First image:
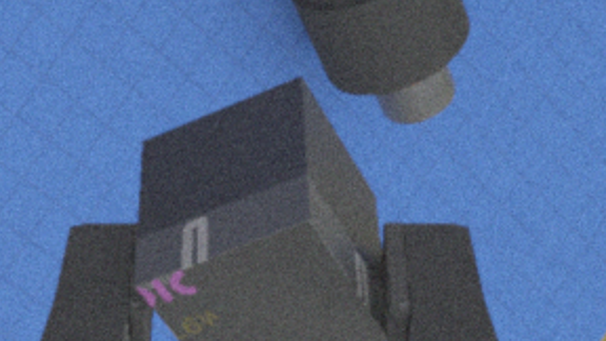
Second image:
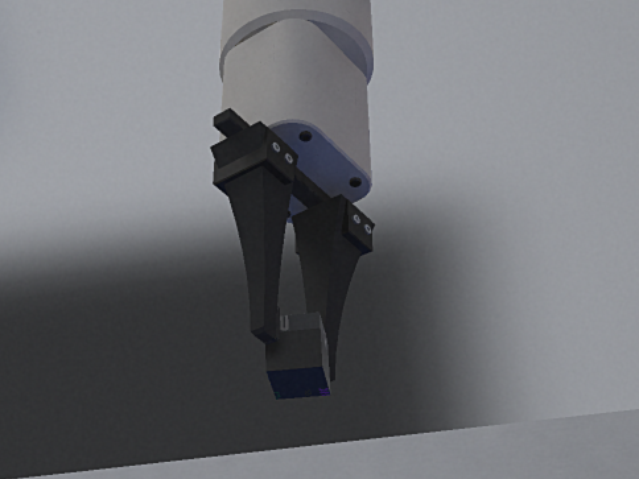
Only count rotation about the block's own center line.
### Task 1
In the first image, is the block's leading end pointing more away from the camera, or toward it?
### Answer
away
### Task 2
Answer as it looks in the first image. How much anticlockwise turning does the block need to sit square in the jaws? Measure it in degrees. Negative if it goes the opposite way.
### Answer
-27
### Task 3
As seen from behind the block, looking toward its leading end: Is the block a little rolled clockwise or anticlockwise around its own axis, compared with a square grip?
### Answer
anticlockwise
